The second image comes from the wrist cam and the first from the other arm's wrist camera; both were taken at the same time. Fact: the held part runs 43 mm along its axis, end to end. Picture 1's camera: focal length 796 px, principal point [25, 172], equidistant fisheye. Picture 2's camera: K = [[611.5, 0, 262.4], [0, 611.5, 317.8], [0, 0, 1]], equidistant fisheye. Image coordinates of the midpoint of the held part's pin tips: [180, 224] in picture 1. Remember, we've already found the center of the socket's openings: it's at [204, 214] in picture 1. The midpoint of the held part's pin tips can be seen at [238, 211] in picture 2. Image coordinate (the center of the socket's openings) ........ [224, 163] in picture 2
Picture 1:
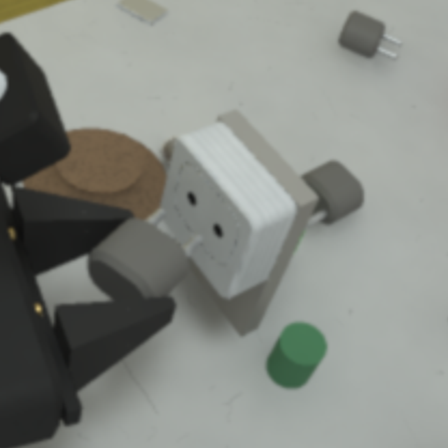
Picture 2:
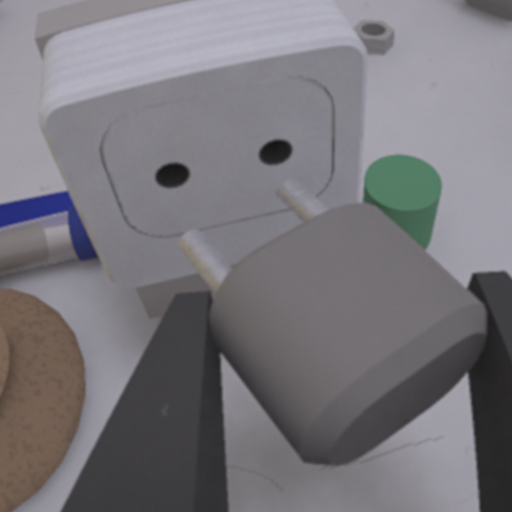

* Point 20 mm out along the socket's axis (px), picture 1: [165, 231]
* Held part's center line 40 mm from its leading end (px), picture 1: [121, 281]
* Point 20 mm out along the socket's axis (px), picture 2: [247, 247]
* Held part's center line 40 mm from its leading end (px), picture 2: [396, 384]
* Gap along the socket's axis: 12.4 mm
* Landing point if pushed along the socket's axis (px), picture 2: [224, 162]
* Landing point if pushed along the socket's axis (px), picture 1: [205, 214]

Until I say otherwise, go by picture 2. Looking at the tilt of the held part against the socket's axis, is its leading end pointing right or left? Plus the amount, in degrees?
Left, 21°

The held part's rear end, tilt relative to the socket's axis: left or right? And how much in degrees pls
Right, 21°

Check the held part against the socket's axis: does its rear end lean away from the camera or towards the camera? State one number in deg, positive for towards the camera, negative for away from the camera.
1

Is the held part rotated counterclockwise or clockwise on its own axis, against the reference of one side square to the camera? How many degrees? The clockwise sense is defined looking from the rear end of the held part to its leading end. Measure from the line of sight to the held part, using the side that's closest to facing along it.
Clockwise, 22°

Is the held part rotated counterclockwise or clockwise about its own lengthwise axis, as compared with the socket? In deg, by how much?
0°

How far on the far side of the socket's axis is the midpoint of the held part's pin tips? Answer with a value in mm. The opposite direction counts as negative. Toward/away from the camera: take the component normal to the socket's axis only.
-0.2
